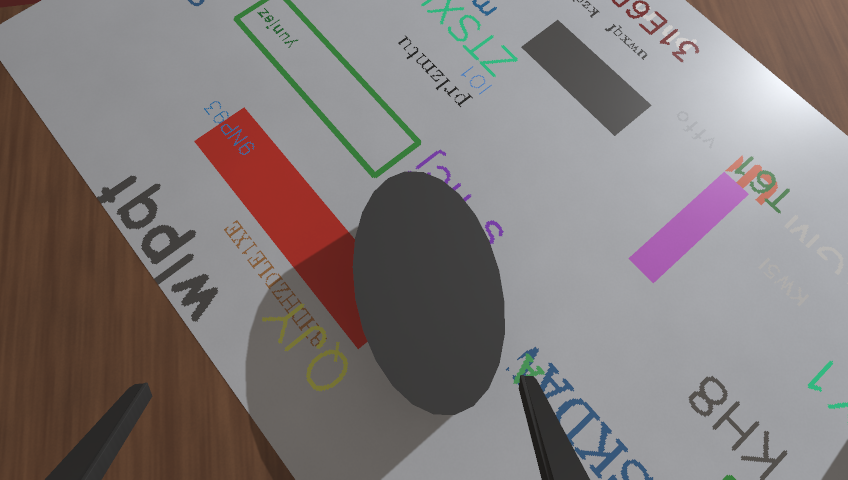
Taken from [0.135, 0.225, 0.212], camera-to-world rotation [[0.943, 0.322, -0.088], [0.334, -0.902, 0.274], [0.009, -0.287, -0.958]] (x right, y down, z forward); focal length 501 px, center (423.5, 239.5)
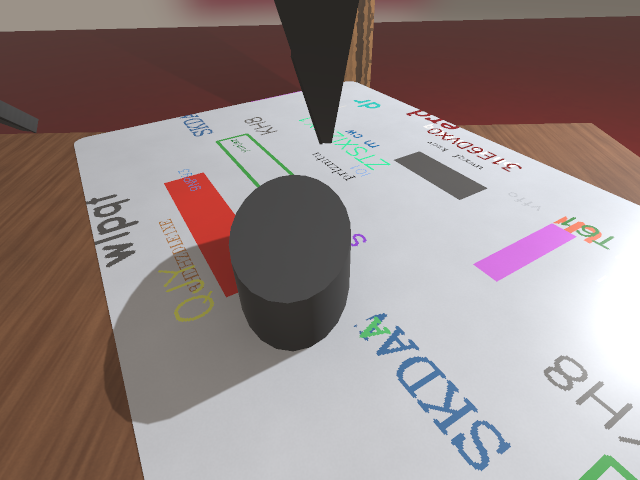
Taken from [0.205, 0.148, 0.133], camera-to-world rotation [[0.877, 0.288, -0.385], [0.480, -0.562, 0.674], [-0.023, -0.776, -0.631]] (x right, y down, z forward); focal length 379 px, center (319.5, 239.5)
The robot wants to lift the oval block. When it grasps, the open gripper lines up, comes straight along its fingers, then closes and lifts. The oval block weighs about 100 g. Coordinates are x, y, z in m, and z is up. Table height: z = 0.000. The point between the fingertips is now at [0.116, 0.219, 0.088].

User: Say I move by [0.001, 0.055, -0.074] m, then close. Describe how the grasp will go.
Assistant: It's held firmly, and lifts cleanly.

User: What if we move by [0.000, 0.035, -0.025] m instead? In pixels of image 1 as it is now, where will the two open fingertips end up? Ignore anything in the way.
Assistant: [248, 275] and [535, 270]

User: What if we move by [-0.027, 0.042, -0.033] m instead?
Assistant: [191, 234] and [457, 229]

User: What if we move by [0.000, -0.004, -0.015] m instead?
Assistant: [173, 403] and [504, 396]

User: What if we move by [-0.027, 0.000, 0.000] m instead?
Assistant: [48, 349] and [410, 342]

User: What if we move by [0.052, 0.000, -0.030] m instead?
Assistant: [369, 453] and [673, 446]

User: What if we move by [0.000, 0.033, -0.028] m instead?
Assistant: [249, 284] and [531, 279]
